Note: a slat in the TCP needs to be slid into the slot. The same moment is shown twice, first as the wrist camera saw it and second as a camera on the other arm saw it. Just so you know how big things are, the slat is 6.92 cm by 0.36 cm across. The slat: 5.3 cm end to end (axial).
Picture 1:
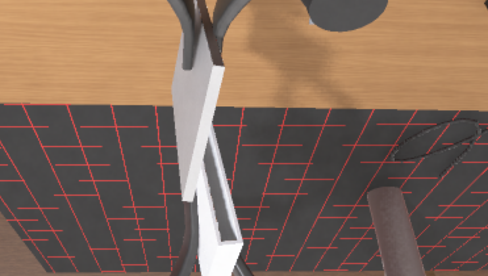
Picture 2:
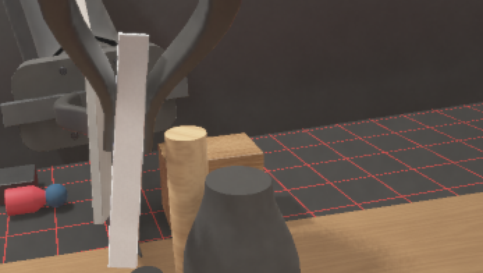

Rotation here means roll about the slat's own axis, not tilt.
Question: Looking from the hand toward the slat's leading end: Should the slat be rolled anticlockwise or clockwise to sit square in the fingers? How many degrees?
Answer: 6° clockwise
